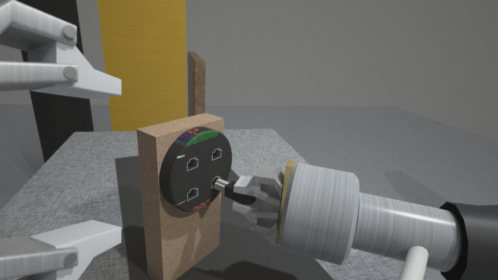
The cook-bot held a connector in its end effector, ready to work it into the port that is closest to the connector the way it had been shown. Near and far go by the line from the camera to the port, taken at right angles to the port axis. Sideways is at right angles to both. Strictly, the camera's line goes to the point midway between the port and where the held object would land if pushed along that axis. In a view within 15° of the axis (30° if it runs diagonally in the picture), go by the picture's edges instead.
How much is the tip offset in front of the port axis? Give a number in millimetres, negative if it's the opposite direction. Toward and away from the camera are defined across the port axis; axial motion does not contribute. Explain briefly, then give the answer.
Tip at [217, 183], port at [215, 182]
Gap along the axis ≈ 2.1 mm
Pushed straight in, it lands at [216, 183]
Its miss has a component of 0.6 px away from the viewer
Scale that way ≈ 0.54 px/mm
Offset = 0.6 / 0.54 = 1.1 mm
Final answer: -1.1
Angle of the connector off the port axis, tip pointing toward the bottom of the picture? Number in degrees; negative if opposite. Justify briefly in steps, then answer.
Tip at [217, 183]
30 mm back along its center line: [240, 193]
If it were straight, that would be at [239, 193]
The difference has a component of 1.0 px toward the top of the picture
At about 1.0 px/mm, that's 1.0 / 1.0 = 1.0 mm
Its back end leans asin(1.0 / 30) = 2° that way, so its tip points toward the bottom of the picture
Final answer: 2
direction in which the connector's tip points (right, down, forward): [-0.82, -0.24, 0.51]
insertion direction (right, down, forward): [-0.80, -0.26, 0.54]
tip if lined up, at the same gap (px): [217, 183]
